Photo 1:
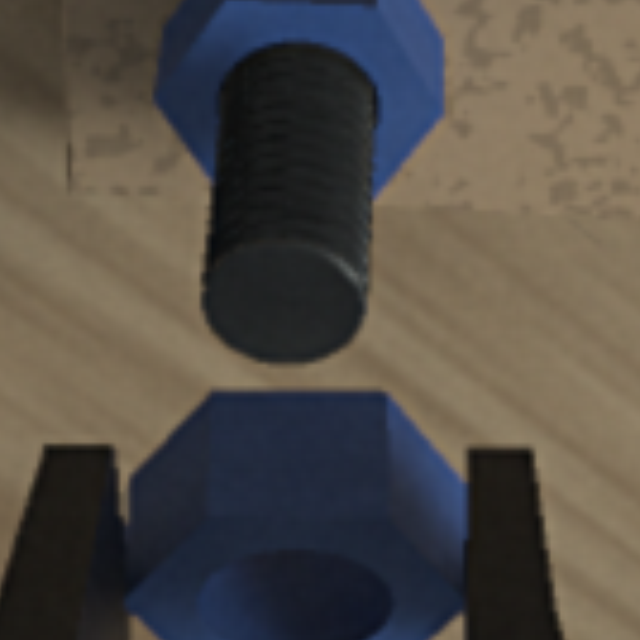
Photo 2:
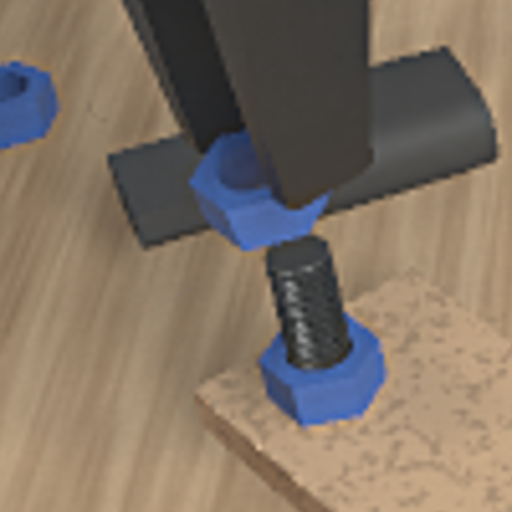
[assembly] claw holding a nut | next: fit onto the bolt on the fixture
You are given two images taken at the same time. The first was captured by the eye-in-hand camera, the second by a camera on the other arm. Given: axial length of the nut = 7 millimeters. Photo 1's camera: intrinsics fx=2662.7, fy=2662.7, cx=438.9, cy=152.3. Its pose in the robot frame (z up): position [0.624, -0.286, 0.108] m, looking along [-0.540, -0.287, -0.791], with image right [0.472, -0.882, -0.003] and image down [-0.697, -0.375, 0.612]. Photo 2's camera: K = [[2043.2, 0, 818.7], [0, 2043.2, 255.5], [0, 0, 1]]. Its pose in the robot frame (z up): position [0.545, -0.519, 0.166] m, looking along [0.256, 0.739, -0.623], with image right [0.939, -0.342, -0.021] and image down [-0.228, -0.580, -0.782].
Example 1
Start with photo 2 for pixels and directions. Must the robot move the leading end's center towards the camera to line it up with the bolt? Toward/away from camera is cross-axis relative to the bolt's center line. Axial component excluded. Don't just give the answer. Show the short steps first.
Photo 2: leading end at (271, 207), bolt at (296, 251)
Photo 1: leading end at (297, 474), bolt at (283, 307)
Let g be the gap along the axis, d the offset away from photo 2's camera, and s the offset to the right in photo 2
s ≈ -1.7 mm
In photo 2 it looks 5.6 mm out along the axis: 0.8 g + 0.6 d = 5.6
In photo 1 it looks 1.1 mm across the axis (right is positive): -0.92 d + 0.4 s = 1.1
Solving: g = 8.5 mm, d = -1.9 mm
Answer: no

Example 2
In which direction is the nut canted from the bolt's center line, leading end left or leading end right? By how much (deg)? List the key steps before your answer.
Leading end at (271, 207)
10 mm back along its center line: (244, 145)
If it were straight, that would be at (255, 136)
The difference has a component of 11.7 px left
At about 9.21 px/mm, that's 11.7 / 9.21 = 1.3 mm
Its rear end leans asin(1.3 / 10) = 7° that way, so its leading end points right
Answer: right, 7 deg

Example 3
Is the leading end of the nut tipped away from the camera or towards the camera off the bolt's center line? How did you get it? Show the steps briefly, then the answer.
Leading end at (271, 207)
10 mm back along its center line: (244, 145)
If it were straight, that would be at (255, 136)
The difference has a component of 5.2 px towards the camera
At about 4.95 px/mm, that's 5.2 / 4.95 = 1.1 mm
Its rear end leans asin(1.1 / 10) = 6° that way, so its leading end points away from the camera
Answer: away
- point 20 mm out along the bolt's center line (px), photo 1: (259, 635)
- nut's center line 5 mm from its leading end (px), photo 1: (296, 569)
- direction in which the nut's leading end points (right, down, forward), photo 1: [-0.03, -0.73, 0.68]
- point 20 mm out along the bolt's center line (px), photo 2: (265, 113)
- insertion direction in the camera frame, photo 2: [0.02, 0.78, 0.62]
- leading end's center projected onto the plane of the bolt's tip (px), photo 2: (285, 264)
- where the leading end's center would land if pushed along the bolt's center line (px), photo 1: (305, 346)

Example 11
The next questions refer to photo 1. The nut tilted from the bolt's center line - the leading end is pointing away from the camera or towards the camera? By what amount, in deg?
towards, 9 deg

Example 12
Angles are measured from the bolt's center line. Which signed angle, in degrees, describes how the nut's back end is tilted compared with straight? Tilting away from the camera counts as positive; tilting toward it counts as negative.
+9°
